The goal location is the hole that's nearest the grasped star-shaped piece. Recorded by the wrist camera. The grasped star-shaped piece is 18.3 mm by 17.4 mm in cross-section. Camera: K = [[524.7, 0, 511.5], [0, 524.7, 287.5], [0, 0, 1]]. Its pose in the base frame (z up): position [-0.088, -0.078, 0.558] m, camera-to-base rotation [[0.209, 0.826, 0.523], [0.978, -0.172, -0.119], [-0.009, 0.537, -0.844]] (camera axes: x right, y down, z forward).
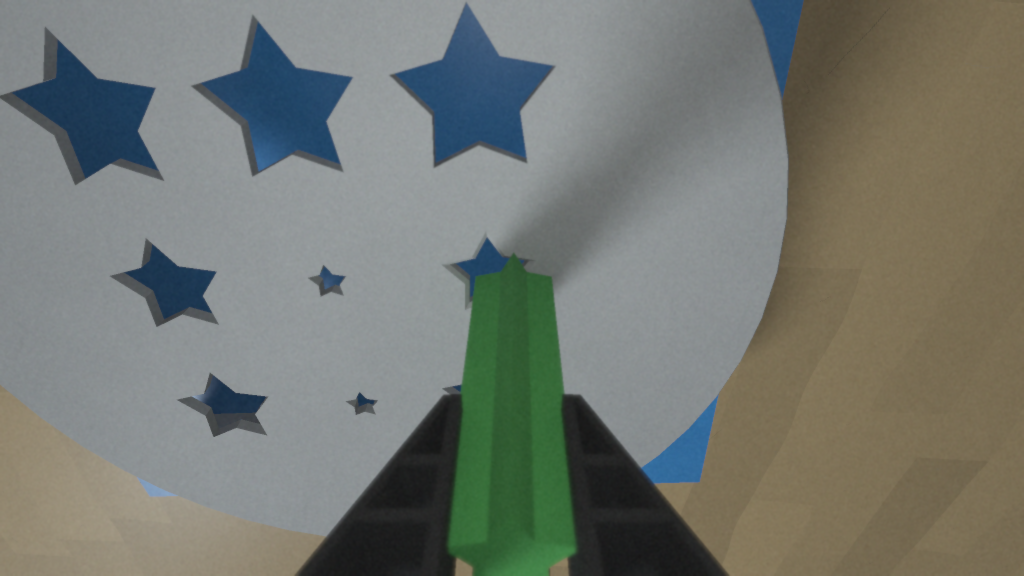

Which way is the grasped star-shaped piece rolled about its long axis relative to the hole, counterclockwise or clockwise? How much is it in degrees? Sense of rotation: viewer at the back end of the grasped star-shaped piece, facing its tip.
clockwise, 3 deg
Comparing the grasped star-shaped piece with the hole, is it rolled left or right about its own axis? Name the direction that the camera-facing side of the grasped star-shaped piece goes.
right
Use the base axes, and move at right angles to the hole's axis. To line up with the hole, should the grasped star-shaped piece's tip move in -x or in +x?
-x
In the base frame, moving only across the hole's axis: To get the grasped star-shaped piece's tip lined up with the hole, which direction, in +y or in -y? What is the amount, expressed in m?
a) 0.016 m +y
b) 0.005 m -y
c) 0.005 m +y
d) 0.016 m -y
b
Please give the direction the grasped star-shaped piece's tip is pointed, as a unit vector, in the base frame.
[0.00, 0.00, -1.00]
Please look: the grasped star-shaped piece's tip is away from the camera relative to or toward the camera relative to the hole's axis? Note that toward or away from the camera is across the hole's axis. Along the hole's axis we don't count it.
away
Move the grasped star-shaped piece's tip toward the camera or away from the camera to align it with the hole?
toward
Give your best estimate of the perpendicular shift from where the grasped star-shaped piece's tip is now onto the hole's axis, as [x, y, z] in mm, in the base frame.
[-3.6, -5.1, 0.0]
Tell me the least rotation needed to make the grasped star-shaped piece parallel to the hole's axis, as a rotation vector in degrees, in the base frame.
[0, 0, 0]
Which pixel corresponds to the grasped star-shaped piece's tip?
(513, 286)
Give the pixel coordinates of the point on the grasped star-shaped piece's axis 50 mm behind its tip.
(512, 451)
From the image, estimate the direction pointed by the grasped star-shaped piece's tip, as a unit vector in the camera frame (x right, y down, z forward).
[0.01, -0.54, 0.84]
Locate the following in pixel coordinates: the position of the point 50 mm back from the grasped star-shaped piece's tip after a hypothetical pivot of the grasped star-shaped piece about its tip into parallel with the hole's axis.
(512, 451)
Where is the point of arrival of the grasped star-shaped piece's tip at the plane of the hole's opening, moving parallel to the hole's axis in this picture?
(513, 284)
